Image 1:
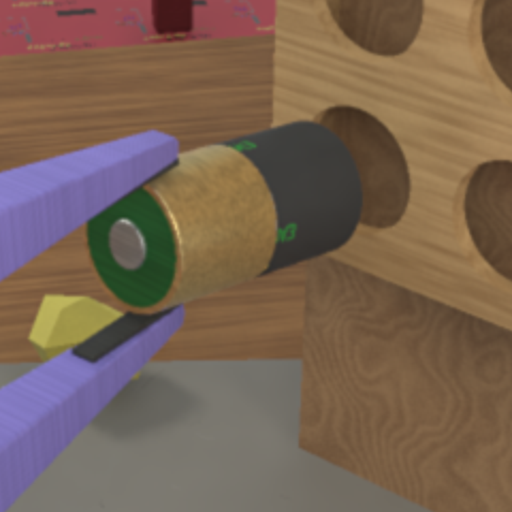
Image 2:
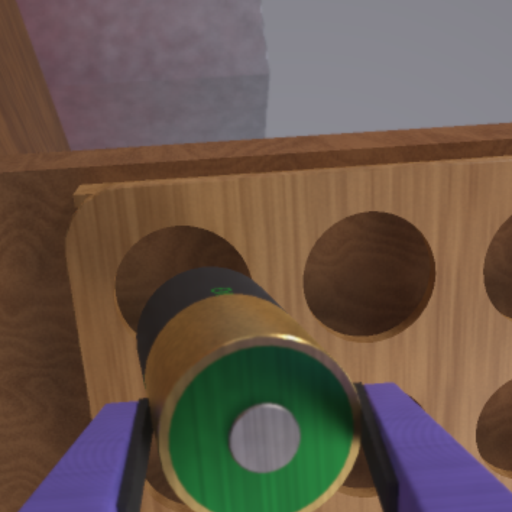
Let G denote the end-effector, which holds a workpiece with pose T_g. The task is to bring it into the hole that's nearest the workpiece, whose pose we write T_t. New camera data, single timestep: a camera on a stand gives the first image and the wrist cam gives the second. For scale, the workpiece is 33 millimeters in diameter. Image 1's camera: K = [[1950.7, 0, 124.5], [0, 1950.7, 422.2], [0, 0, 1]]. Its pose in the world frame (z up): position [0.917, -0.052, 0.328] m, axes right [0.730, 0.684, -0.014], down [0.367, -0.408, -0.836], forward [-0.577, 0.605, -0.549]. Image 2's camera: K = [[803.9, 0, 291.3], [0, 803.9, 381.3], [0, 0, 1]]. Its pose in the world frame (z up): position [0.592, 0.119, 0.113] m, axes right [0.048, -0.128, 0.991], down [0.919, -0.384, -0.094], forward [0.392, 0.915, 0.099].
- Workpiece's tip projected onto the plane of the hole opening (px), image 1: (368, 156)
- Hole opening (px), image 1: (354, 170)
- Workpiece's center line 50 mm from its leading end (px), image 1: (165, 233)
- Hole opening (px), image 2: (184, 294)
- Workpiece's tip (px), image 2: (209, 338)
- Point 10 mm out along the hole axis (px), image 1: (330, 184)
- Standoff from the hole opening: 22.7 mm
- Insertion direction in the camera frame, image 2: [-0.13, -0.38, 0.91]
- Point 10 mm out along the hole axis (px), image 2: (184, 306)
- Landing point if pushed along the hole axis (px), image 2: (206, 308)
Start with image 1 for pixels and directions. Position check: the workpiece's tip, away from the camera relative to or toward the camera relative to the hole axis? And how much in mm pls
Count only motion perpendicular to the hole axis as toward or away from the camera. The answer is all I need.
Toward, 6.5 mm
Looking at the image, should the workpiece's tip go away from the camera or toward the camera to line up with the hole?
Away
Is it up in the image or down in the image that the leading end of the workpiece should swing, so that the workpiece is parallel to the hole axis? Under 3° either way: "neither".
Up
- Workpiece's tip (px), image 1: (312, 187)
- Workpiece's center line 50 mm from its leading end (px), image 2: (250, 413)
